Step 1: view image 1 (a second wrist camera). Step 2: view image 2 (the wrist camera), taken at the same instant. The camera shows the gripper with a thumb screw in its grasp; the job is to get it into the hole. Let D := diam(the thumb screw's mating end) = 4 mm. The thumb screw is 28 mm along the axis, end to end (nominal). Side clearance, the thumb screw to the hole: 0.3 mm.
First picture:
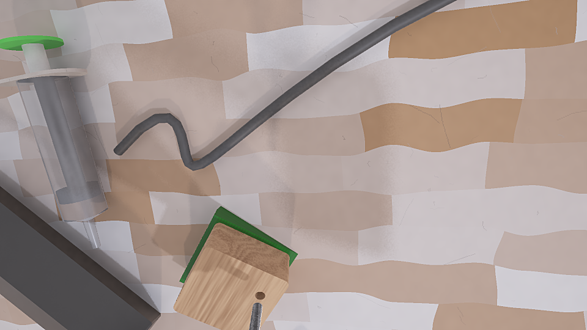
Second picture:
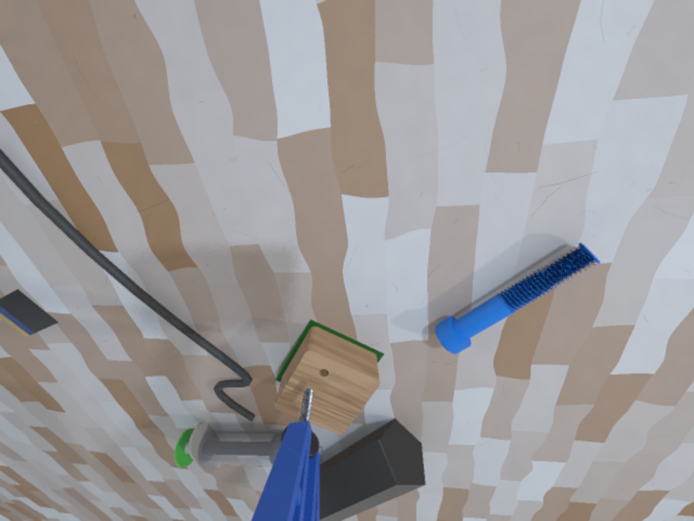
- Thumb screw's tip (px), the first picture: (257, 306)
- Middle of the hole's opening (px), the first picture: (260, 295)
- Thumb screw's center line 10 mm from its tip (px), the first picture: (254, 326)
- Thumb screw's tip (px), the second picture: (308, 391)
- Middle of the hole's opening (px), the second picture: (323, 372)
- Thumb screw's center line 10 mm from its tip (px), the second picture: (305, 410)
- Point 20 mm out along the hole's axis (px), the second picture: (320, 407)
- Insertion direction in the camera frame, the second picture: [0.01, -0.35, 0.94]
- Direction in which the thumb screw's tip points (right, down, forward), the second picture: [0.01, -0.35, 0.94]
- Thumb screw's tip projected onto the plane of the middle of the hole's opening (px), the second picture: (311, 372)
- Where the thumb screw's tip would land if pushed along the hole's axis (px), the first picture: (260, 285)
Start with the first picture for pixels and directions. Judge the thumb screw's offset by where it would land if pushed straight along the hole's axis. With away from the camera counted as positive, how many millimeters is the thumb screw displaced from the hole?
-5.6 mm
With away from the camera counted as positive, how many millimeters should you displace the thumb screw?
5.6 mm
